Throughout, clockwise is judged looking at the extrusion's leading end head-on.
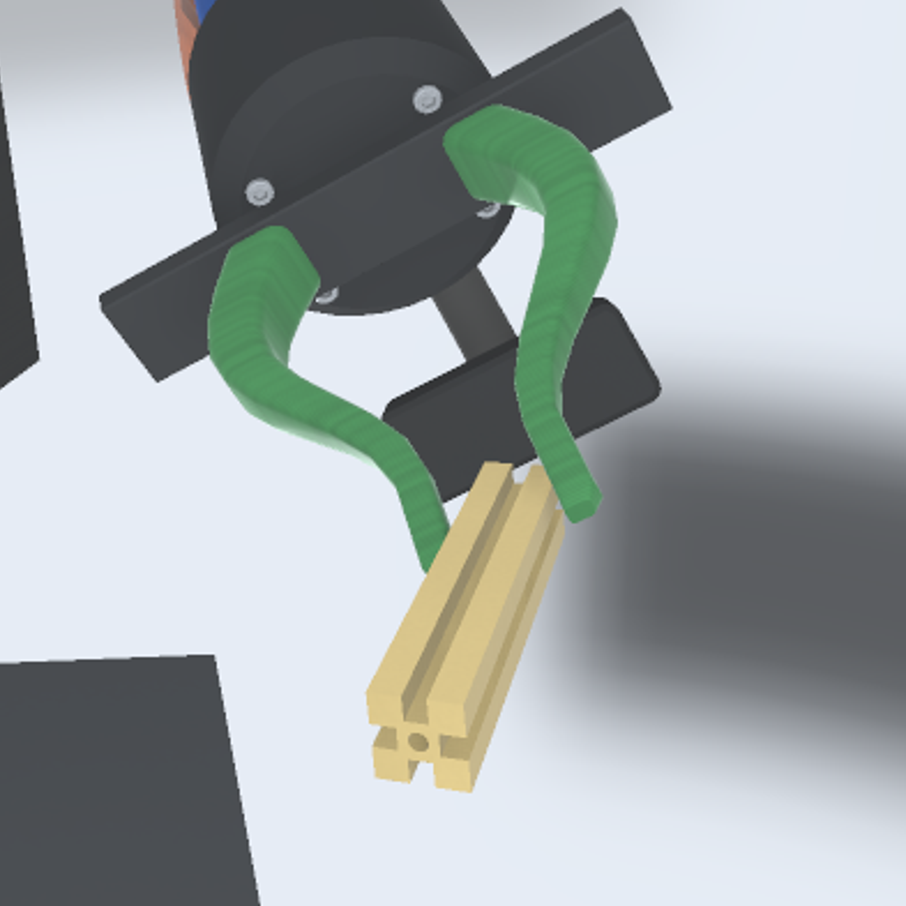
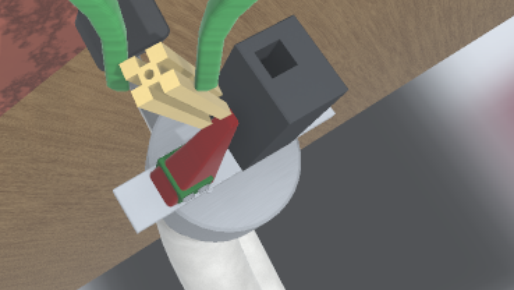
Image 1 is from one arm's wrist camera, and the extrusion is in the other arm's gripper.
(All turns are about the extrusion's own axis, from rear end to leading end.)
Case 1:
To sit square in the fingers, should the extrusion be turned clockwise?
no

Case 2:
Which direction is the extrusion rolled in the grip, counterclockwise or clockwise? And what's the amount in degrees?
clockwise, 24 degrees
